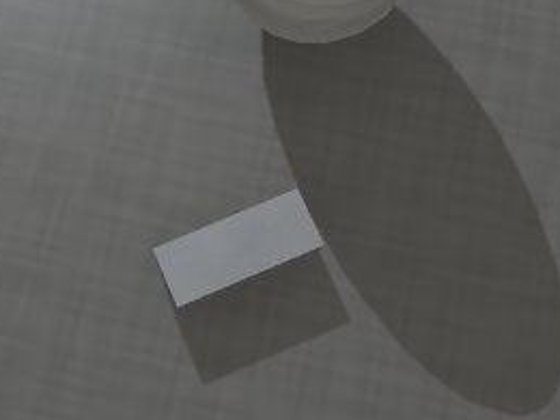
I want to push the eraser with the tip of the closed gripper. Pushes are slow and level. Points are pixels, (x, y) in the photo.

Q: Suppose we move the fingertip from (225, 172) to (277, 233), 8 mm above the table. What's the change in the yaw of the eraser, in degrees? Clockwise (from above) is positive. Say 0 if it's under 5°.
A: 34
